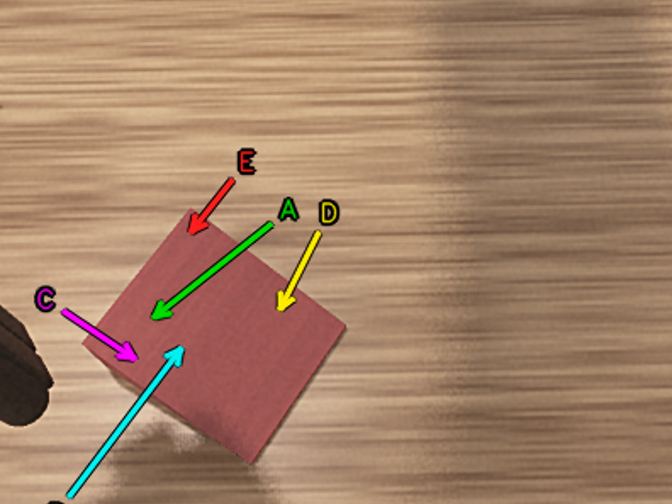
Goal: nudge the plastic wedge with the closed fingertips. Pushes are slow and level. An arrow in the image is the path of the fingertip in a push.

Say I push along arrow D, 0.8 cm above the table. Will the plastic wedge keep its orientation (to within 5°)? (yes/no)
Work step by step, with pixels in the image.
The push goes from (318, 233) to (280, 308).
In the image, it goes mostly down.
The center of mass is at (203, 326).
The push's line passes right of the center of mass.
Pushing down, right of the center of mass, turns it clockwise.
Answer: no
